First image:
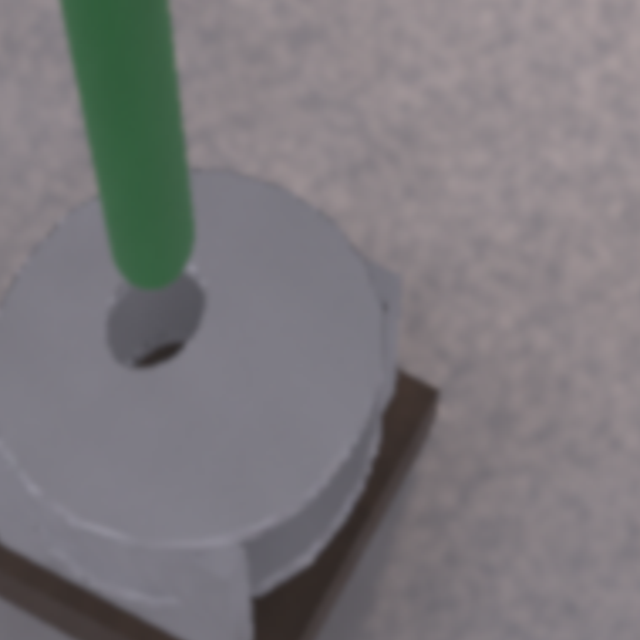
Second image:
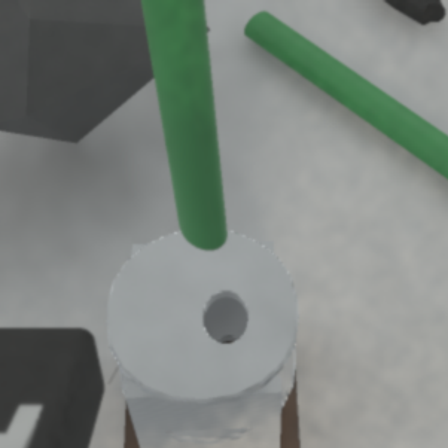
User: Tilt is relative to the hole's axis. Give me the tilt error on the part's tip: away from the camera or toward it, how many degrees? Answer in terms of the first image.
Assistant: Away from the camera, 3°
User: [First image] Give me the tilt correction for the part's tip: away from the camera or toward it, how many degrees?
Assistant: Toward the camera, 3°
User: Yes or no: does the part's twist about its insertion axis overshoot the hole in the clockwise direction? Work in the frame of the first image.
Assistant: No
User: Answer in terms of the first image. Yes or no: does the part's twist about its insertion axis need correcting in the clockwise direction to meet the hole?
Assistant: Yes
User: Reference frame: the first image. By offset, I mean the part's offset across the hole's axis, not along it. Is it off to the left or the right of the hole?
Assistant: right
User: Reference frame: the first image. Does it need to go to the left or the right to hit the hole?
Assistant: left
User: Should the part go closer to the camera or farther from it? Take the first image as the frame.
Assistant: Farther
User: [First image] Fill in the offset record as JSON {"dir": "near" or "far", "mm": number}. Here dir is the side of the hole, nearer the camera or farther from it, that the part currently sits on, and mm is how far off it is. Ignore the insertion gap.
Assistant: {"dir": "near", "mm": 3.2}
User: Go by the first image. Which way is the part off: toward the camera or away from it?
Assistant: Toward the camera, 3.2 mm.
